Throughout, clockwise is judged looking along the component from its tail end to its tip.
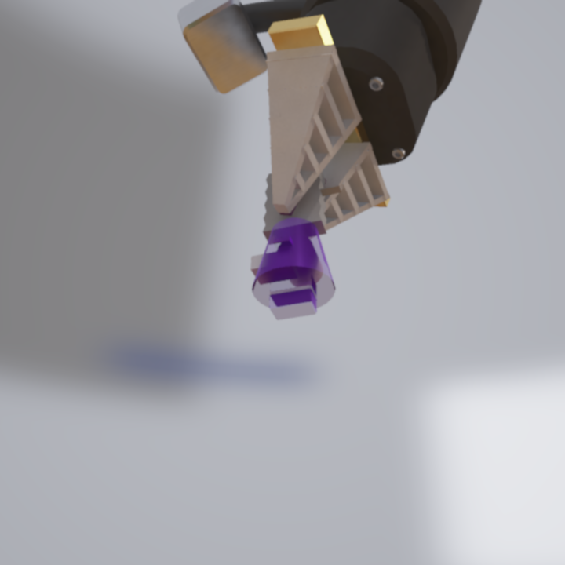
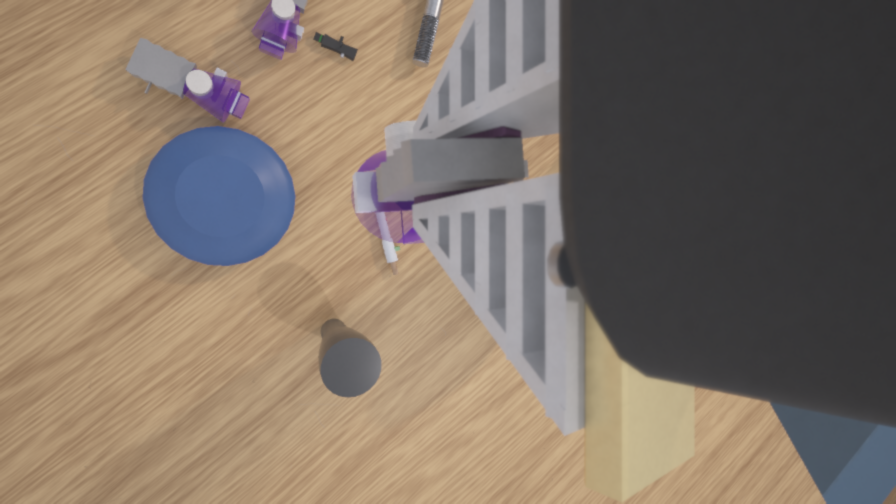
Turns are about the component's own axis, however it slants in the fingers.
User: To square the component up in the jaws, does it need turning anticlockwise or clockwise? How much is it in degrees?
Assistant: 5 degrees clockwise
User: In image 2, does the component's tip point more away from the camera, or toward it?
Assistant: away
